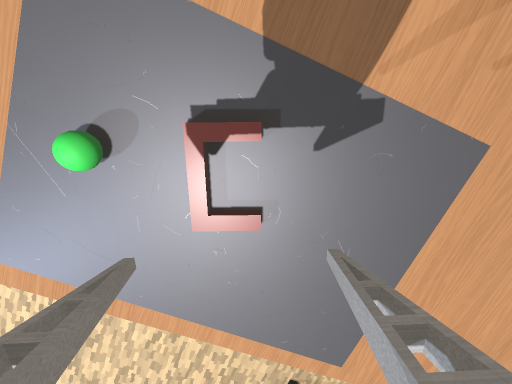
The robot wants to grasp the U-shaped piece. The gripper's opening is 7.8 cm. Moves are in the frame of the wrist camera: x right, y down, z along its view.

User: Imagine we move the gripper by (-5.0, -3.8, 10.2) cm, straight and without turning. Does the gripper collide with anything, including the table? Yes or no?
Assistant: No

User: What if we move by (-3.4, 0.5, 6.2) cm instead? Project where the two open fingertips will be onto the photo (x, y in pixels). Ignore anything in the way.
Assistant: (131, 243) and (248, 237)

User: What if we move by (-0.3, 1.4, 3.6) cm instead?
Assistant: (163, 267) and (302, 261)

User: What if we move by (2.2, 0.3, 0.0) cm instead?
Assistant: (190, 269) and (381, 261)

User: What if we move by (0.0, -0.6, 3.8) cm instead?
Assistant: (169, 232) and (306, 226)

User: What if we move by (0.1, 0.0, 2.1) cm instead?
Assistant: (158, 250) and (316, 243)

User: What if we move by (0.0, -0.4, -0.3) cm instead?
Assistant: (132, 253) and (328, 244)

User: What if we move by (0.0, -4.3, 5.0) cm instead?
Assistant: (176, 169) and (302, 164)

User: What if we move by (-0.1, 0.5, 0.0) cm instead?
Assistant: (131, 274) and (323, 266)
